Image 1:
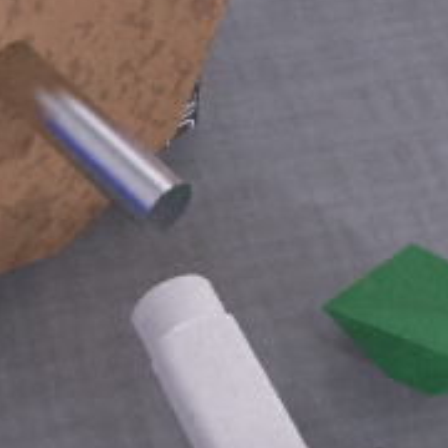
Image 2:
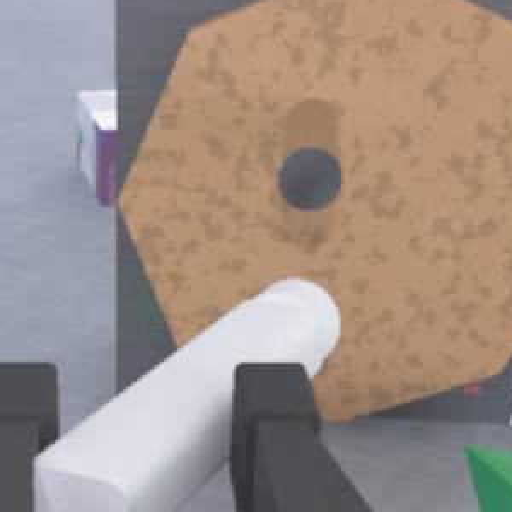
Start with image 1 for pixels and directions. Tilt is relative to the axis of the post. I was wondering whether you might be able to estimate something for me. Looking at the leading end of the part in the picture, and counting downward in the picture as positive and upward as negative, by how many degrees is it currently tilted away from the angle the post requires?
-16°

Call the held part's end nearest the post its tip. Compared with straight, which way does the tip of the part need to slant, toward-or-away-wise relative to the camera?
Toward the camera

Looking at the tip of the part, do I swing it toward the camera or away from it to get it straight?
Toward

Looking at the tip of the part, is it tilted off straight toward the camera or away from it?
Away

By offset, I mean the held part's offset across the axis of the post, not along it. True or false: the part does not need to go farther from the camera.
True

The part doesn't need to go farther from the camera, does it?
No, it doesn't.

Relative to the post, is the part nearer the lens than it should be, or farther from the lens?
Farther

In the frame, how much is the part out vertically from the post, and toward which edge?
10.1 mm, toward the bottom edge
